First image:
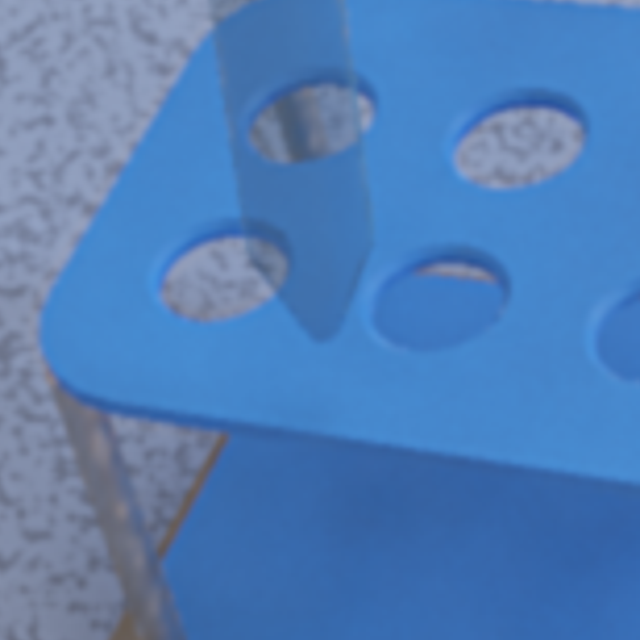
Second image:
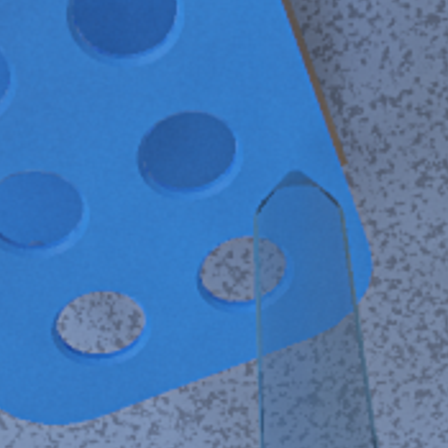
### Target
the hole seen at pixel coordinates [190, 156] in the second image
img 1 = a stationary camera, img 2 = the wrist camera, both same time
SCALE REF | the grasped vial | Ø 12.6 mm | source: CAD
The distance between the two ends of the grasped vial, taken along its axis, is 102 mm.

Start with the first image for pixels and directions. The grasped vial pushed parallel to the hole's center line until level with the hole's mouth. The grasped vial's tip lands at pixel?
(338, 382)
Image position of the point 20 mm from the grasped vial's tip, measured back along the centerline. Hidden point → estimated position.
(300, 168)
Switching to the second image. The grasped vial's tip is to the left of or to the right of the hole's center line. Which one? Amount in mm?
13.7 mm right
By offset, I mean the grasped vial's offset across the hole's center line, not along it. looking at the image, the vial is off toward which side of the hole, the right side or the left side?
the right side
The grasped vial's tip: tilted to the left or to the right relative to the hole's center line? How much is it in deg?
8° right
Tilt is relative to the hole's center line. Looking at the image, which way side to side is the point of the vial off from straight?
Right
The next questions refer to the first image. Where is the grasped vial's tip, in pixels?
(323, 332)
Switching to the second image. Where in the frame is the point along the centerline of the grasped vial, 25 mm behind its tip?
(304, 285)
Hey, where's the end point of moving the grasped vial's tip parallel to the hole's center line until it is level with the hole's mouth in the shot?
(286, 153)
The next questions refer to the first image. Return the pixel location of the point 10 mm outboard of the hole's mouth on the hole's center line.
(415, 225)
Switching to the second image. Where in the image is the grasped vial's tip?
(295, 178)
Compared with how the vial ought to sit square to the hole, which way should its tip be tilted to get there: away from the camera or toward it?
Toward it
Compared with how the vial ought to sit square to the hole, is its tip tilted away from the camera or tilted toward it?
Away from the camera
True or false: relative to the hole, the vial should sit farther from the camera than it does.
False
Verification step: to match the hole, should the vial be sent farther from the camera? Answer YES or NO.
NO
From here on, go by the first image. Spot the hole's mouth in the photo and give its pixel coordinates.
(434, 297)
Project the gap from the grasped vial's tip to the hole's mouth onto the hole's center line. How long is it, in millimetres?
7.0 mm
